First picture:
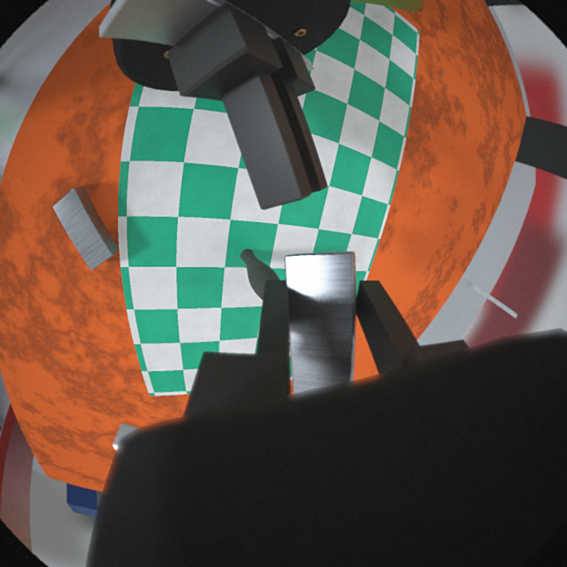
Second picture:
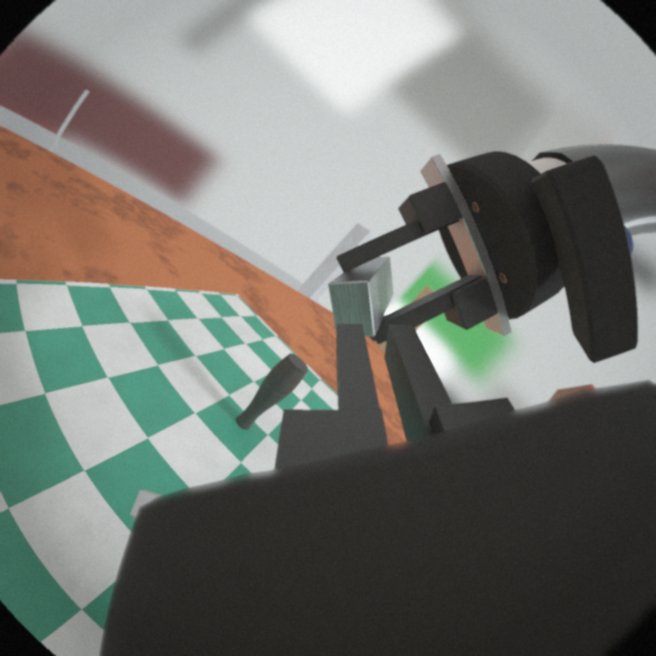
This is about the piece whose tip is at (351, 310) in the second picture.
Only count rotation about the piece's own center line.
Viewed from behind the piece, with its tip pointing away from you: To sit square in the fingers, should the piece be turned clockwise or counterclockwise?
Clockwise
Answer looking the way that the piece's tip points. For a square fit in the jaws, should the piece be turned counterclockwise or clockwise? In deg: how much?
20° clockwise
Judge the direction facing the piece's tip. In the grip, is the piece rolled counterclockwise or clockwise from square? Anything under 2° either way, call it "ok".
Clockwise
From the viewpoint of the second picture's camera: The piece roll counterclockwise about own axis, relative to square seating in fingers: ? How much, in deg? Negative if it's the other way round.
-20
